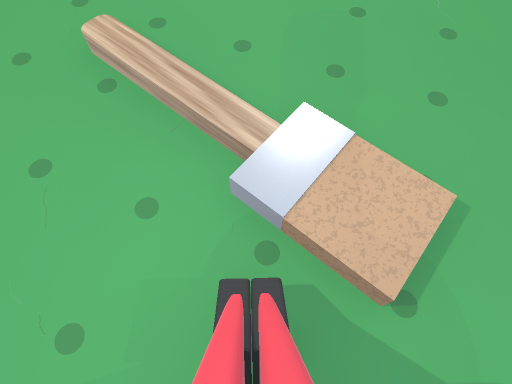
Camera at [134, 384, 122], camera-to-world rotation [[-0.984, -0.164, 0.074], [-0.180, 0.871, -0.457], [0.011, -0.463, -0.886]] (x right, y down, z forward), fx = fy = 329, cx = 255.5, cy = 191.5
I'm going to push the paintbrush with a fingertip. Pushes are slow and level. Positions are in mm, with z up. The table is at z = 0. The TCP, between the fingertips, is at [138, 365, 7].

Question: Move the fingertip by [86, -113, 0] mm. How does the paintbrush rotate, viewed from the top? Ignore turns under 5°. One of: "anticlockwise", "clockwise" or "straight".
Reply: clockwise

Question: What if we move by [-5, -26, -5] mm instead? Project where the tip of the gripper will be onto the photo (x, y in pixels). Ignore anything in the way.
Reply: [274, 234]

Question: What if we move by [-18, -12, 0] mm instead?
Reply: [306, 271]
